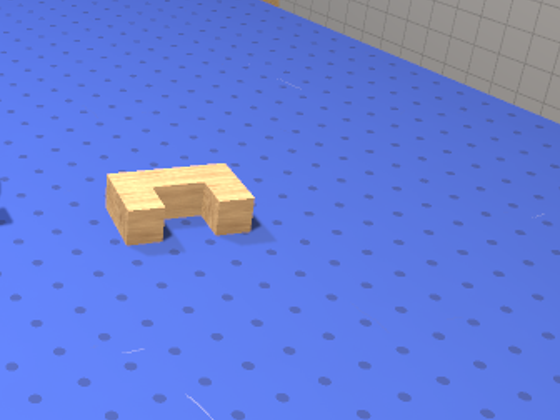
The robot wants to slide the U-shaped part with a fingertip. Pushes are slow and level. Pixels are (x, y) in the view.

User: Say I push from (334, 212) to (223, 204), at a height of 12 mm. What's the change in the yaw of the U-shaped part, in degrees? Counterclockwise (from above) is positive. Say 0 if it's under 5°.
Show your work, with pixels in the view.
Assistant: In the view, it goes mostly left.
The center of mass is at (175, 200).
The push's line passes through the center of mass.
Pushing left, through the center of mass, slides it with almost no turn.
Answer: 0
